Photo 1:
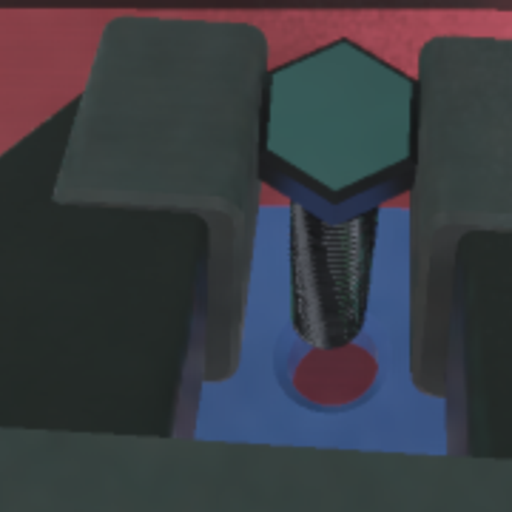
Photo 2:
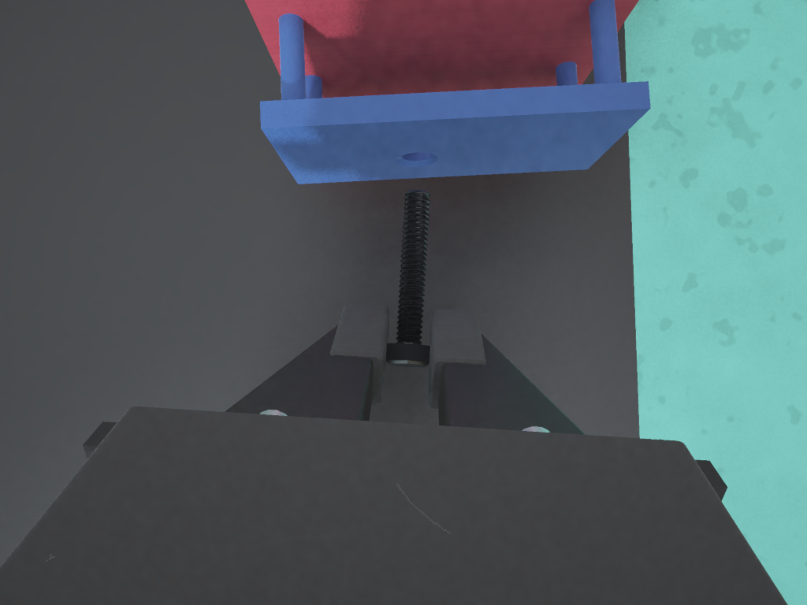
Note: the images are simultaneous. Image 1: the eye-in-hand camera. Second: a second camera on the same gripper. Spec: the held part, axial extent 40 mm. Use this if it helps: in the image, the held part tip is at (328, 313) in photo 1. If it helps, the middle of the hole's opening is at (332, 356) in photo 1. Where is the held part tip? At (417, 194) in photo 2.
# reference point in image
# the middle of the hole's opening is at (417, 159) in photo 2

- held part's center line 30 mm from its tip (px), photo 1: (336, 175)
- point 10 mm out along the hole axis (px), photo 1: (321, 305)
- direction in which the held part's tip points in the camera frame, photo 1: [-0.01, 0.43, 0.90]
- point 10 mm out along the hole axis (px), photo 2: (419, 201)
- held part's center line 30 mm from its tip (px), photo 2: (410, 321)
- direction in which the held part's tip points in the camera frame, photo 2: [0.06, -0.98, 0.19]
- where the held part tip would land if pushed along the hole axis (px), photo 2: (415, 160)
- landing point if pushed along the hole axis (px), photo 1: (336, 355)

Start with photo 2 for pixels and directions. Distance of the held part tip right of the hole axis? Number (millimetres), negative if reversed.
-0.4

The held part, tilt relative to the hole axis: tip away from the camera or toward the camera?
away

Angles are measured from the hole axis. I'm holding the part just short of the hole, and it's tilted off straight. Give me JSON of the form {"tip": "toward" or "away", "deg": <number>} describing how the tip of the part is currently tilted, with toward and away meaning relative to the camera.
{"tip": "away", "deg": 7}

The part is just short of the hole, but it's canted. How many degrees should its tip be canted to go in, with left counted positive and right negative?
+6°

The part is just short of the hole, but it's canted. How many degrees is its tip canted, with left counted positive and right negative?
-6°
